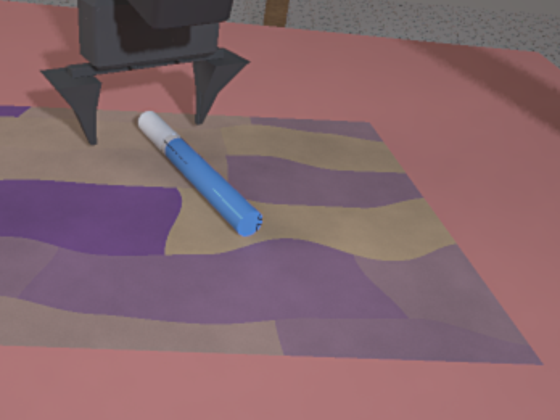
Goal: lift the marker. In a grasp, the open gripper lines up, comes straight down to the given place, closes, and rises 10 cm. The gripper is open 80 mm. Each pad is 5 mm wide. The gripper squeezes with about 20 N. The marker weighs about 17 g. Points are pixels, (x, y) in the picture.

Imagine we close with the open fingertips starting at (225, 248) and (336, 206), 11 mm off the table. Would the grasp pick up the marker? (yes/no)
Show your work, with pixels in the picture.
Way in: clear.
Between the pads: nothing. They close 10 mm to the side of it.
Answer: no
